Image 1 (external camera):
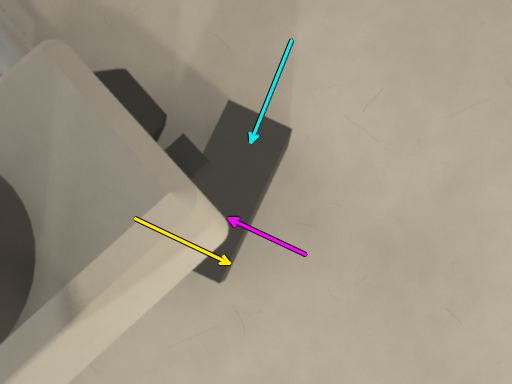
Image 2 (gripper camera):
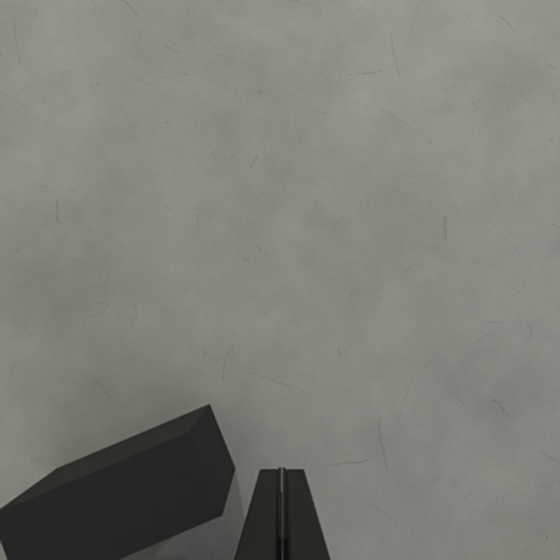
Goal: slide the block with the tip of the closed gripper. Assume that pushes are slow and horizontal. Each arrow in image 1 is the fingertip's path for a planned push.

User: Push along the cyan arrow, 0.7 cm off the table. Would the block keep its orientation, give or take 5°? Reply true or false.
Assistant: true
